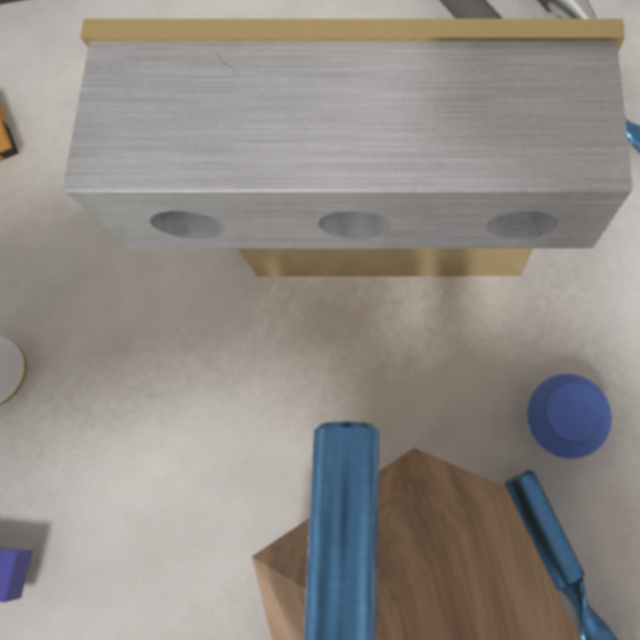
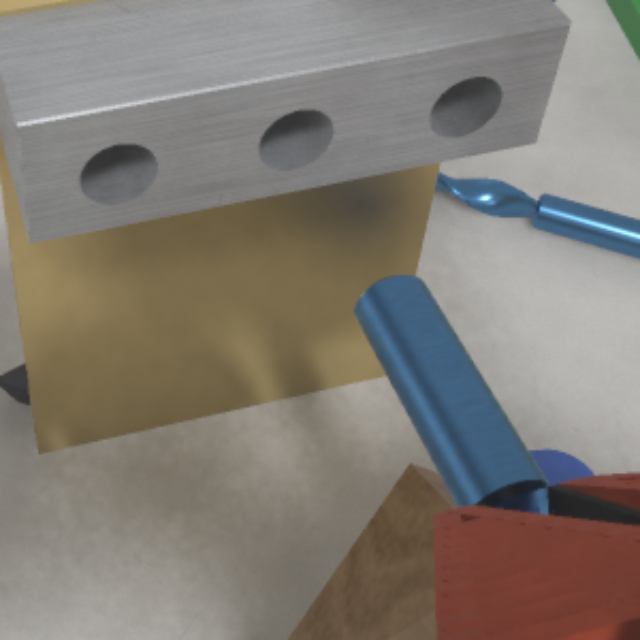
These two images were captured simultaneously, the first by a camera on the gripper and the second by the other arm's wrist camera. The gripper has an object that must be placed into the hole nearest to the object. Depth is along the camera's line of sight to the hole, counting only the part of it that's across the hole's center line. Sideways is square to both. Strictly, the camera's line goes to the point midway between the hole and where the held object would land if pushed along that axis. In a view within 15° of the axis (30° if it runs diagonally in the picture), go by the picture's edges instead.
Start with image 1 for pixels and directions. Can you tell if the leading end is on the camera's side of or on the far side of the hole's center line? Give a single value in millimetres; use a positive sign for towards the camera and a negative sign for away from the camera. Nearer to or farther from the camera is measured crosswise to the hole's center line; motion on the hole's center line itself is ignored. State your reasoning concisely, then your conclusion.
Image 1: leading end at [347, 424], hole at [354, 225]
Image 2: leading end at [387, 295], hole at [296, 140]
Let g be the gap along the axis, d the offset away from image 1's camera, and s the offset to the right in image 1
s ≈ -0.2 mm
In image 1 it looks 34.5 mm out along the axis: 0.92 g + 0.38 d = 34.5
In image 2 it looks 0.3 mm across the axis (right is positive): -0.53 d + 0.85 s = 0.3
Solving: g = 37.9 mm, d = -0.9 mm
Answer: 0.9
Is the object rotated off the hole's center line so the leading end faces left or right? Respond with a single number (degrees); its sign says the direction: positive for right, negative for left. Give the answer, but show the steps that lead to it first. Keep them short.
Leading end at [347, 424]
30 mm back along its center line: [340, 615]
If it were straight, that would be at [340, 615]
The difference has a component of 0.1 px left
At about 6.29 px/mm, that's 0.1 / 6.29 = 0.0 mm
Its tail end leans asin(0.0 / 30) = 0° that way
Answer: 0
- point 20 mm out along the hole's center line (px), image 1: [351, 326]
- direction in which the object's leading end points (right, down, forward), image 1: [0.00, -0.95, 0.31]
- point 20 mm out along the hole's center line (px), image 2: [341, 218]
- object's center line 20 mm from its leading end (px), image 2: [449, 403]
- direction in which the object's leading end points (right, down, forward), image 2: [-0.22, -0.64, 0.74]
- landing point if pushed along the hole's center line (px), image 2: [296, 137]
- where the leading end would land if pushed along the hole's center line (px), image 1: [353, 223]
